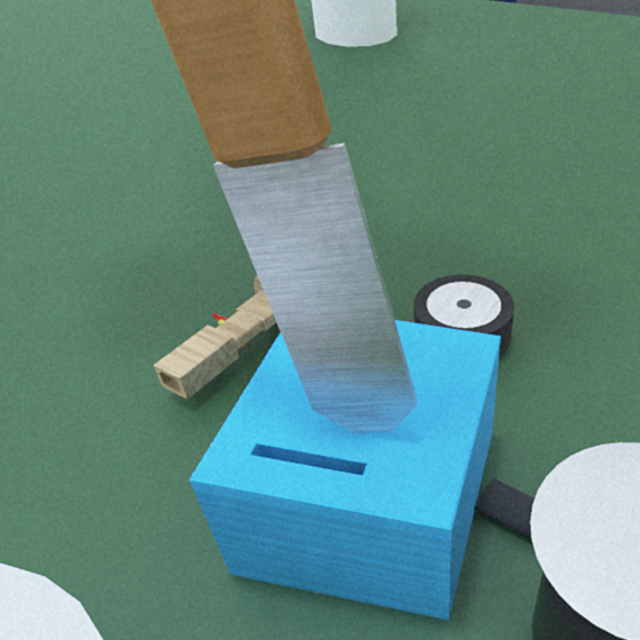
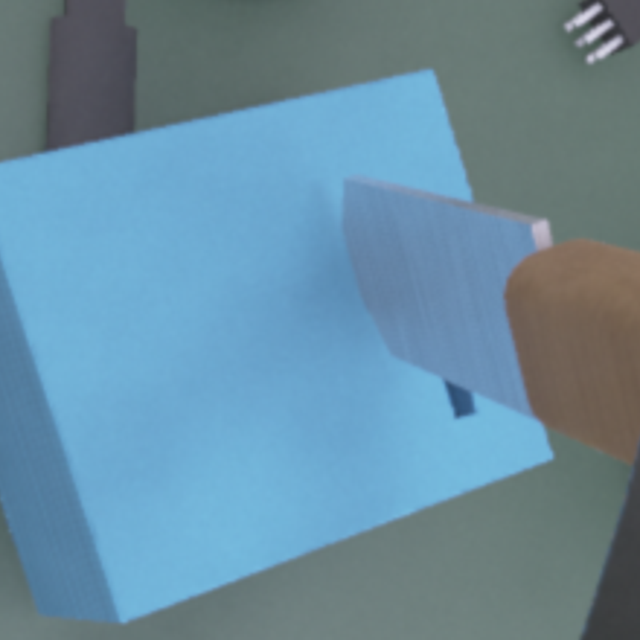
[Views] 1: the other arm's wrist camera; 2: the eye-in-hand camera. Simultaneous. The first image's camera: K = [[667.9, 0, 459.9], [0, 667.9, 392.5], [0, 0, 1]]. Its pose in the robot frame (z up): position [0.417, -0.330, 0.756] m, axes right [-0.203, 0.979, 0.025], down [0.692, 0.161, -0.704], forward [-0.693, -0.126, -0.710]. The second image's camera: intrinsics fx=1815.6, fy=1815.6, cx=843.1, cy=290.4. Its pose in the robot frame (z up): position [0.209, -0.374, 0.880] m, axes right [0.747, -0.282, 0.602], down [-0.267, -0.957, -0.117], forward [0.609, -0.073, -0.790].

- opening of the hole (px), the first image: (308, 458)
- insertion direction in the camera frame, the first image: [-0.02, 0.70, 0.71]
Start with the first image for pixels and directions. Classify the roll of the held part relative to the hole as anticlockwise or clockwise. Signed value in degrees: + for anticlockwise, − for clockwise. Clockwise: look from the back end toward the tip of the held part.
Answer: +3
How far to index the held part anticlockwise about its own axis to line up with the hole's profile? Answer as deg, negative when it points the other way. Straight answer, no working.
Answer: -3
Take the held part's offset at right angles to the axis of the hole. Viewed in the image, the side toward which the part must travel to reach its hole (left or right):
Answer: Left
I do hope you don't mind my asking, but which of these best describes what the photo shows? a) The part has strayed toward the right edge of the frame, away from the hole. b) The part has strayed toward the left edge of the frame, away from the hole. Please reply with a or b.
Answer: a
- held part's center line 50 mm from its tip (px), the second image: (501, 310)
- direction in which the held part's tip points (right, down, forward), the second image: [-0.57, -0.14, 0.81]
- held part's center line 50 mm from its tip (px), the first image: (307, 240)
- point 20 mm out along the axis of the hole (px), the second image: (500, 311)
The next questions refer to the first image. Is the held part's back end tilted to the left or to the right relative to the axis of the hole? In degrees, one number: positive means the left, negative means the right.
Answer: +10
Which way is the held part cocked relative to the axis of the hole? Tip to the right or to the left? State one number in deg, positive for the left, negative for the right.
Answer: -10
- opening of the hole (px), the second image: (439, 326)
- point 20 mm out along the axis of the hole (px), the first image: (295, 399)
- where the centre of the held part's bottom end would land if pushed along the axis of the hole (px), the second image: (349, 260)
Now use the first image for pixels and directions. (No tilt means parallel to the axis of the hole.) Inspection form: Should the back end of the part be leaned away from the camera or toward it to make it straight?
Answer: The back end should be leaned 11° toward the camera.
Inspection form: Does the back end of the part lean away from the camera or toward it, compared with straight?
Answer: The back end leans 11° away from the camera.
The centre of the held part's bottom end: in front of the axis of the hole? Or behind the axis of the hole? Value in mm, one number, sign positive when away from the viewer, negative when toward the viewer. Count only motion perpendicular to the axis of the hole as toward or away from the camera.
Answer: +3.7
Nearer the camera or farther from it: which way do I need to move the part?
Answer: Nearer the camera.
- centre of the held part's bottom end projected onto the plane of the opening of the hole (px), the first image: (373, 435)
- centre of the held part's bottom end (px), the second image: (353, 259)
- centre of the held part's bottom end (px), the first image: (373, 431)
